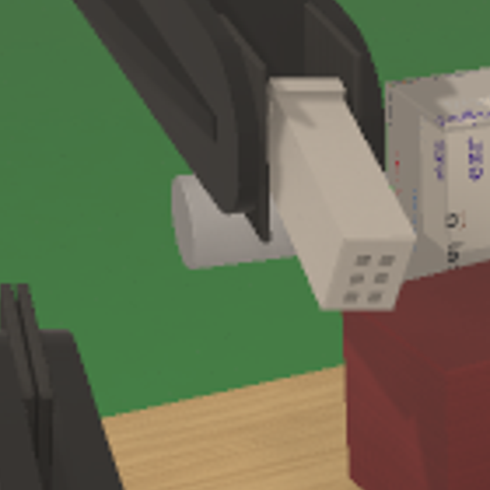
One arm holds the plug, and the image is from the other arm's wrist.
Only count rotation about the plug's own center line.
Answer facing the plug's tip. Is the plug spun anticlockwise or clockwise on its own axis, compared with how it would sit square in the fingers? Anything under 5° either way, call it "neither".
clockwise
